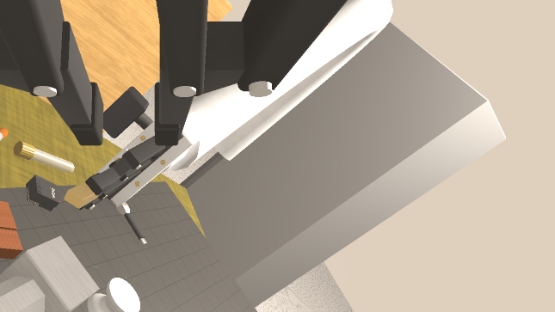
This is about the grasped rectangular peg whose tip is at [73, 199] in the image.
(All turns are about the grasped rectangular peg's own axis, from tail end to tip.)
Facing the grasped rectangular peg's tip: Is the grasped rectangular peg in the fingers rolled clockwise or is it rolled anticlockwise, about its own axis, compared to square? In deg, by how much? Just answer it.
Anticlockwise, 20°
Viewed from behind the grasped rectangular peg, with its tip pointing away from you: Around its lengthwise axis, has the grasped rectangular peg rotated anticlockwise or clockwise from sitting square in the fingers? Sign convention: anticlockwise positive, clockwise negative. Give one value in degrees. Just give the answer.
-20
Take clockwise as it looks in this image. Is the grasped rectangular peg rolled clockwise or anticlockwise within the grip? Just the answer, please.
Anticlockwise
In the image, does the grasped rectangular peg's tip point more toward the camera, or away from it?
Toward
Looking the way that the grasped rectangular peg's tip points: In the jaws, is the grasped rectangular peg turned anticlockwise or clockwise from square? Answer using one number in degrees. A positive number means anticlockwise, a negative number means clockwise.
-20
